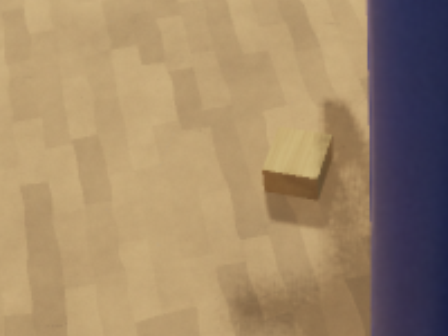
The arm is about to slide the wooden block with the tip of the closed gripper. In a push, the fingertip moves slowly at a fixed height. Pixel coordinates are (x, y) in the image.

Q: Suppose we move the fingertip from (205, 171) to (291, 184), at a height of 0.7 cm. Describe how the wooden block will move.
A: It slides, and turns counterclockwise by about 45° (seen from above).
